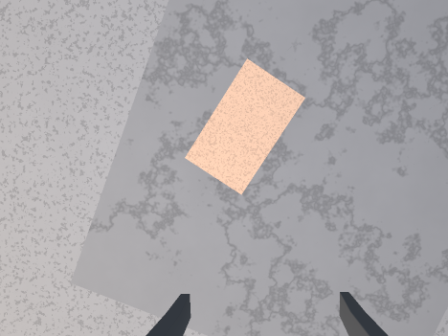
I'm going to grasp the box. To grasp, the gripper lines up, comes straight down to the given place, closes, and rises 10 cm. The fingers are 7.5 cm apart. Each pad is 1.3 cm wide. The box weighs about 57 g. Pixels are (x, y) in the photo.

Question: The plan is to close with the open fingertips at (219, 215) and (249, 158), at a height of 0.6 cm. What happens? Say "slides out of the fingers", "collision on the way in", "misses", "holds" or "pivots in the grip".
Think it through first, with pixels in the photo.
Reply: Way in: a finger hits the box at (254, 162).
Answer: collision on the way in
